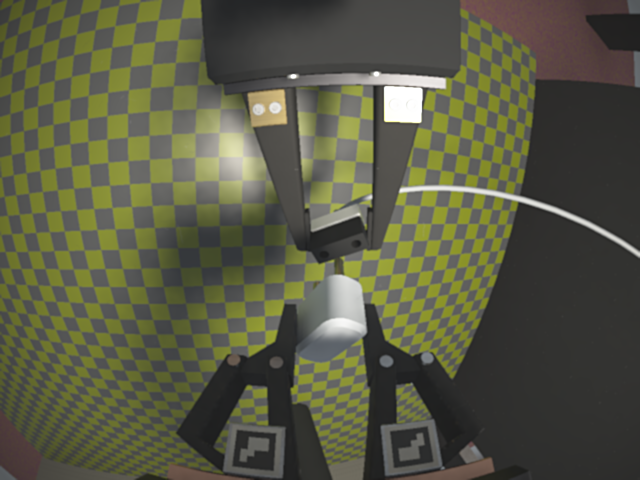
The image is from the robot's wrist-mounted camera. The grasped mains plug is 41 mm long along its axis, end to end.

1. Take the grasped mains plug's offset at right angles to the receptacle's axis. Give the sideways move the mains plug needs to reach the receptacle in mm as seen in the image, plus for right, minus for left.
+7.0 mm

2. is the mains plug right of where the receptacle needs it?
no

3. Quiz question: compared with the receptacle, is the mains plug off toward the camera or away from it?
Toward it

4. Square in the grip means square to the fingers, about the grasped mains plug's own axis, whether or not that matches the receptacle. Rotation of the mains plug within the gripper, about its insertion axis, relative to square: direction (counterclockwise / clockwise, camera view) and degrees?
clockwise, 31.7°

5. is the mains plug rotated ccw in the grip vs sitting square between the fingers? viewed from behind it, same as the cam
no

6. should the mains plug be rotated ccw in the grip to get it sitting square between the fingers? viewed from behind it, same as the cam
yes

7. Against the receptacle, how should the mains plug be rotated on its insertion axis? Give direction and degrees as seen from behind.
Clockwise 34.2°

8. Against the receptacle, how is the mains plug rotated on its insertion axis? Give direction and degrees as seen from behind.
Anticlockwise 34.2°

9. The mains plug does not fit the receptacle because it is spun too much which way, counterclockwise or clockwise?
counterclockwise
